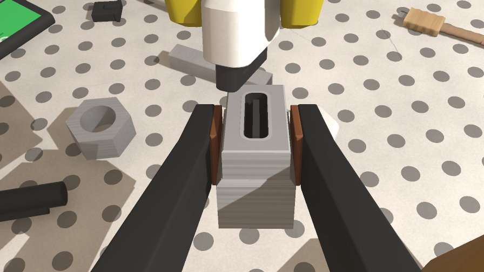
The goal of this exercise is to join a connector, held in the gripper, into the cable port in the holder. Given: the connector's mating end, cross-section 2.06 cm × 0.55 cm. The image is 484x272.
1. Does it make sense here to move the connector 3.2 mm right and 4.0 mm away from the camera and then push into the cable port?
Not yet. That move goes the wrong way. Roll the connector 22.9 degrees counterclockwise, as seen from its tail end. Move the connector 3.2 mm right and 4.0 mm towards the camera. Then slide it straight in.
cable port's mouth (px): [256, 114]
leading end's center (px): [242, 72]
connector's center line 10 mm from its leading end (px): [243, 33]
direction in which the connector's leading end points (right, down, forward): [-0.01, 0.81, 0.58]
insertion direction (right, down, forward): [0.02, 0.82, 0.58]
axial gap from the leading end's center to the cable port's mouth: 9.5 mm
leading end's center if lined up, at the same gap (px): [256, 80]
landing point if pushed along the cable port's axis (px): [243, 105]
